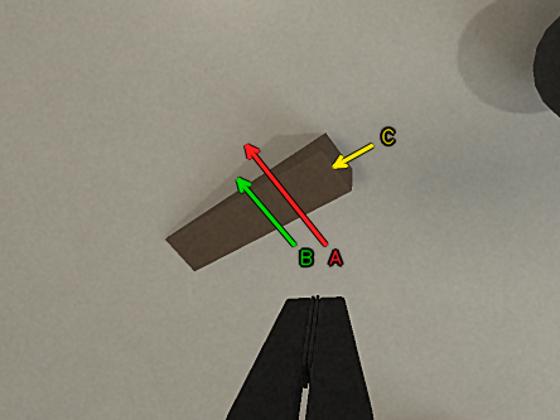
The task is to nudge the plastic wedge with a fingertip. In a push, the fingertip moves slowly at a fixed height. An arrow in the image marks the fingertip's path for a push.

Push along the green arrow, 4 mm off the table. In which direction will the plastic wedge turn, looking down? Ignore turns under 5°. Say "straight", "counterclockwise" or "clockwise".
clockwise
